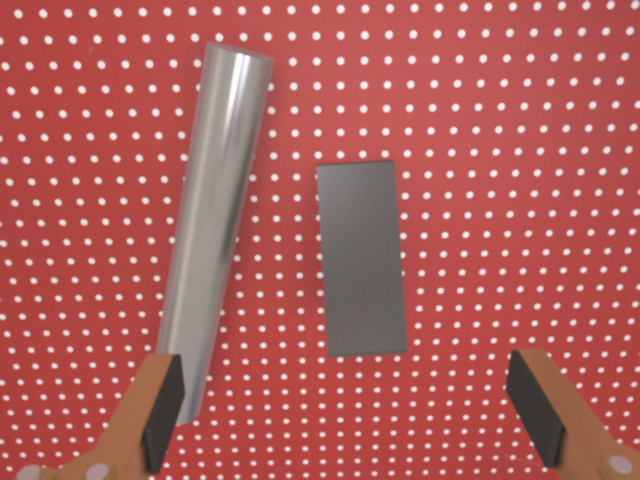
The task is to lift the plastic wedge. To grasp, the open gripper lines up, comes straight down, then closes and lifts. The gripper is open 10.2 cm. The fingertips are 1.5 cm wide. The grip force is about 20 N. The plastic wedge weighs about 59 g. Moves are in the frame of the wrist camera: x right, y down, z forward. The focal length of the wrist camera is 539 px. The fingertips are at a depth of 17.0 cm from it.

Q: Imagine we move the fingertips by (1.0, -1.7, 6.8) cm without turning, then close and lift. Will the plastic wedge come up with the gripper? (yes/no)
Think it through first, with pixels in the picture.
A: Open fingertips: (246, 295) and (477, 293)
Their height above the table: 3.7 cm
Way in: clear.
Between the pads: nothing. They close 0.5 cm short of it.
Answer: no
